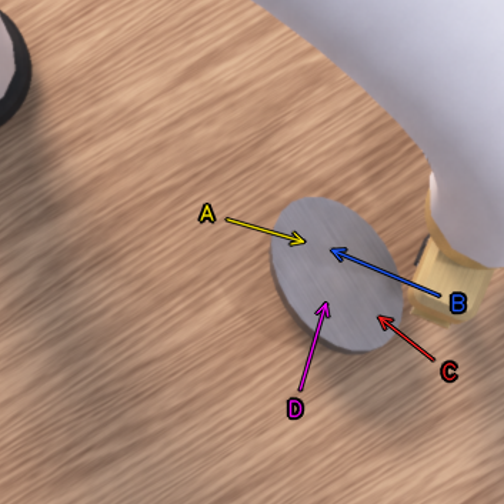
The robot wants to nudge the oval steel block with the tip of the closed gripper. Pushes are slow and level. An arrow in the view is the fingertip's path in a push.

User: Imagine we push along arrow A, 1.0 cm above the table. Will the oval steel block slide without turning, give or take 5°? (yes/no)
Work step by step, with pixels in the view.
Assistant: The push goes from [227, 219] to [303, 241].
In the view, it goes mostly right.
The center of mass is at [334, 277].
The push's line passes above the center of mass.
Pushing right, above the center of mass, turns it clockwise.
Answer: no
